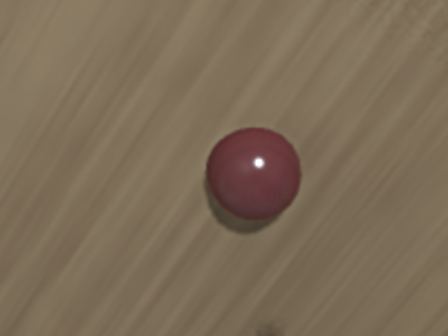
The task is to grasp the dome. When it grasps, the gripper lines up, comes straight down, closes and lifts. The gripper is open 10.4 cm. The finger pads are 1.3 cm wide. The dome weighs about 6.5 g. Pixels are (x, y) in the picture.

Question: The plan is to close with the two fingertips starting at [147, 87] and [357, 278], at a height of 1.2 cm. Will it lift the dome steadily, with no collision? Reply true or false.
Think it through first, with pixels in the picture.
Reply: Way in: clear.
The fingers overlap it by 0.6 cm from their tips.
They meet a corner or a slope.
That's too steep for friction to hold.
Answer: false
